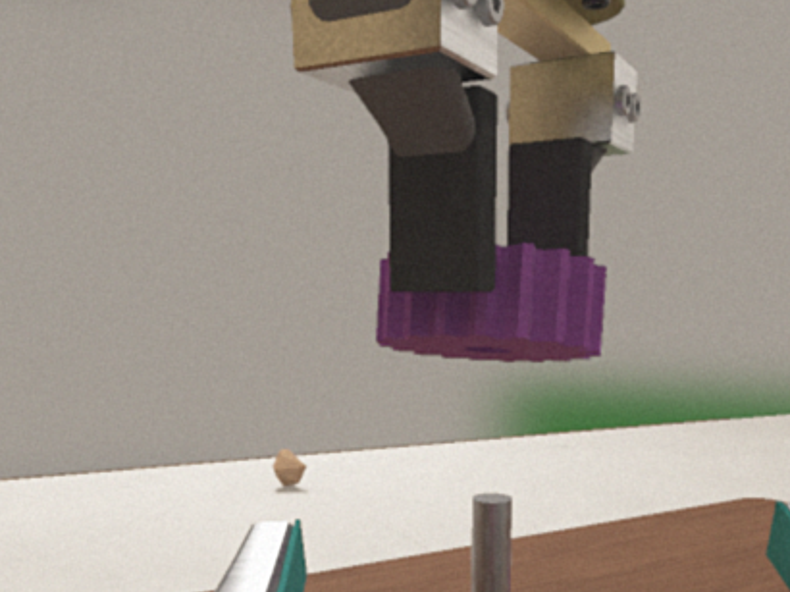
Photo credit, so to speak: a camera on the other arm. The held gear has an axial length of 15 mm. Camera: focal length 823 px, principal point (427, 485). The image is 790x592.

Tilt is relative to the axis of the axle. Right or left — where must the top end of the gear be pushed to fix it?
It must be pushed to the left.

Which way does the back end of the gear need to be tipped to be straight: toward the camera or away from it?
The back end needs to be tipped toward the camera.

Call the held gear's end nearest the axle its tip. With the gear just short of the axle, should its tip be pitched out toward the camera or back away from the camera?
Back away from the camera

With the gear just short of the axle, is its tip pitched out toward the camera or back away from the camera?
Out toward the camera

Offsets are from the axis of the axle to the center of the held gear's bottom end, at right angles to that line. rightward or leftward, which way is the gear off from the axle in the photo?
leftward

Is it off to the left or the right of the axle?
left

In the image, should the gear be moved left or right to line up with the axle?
Right
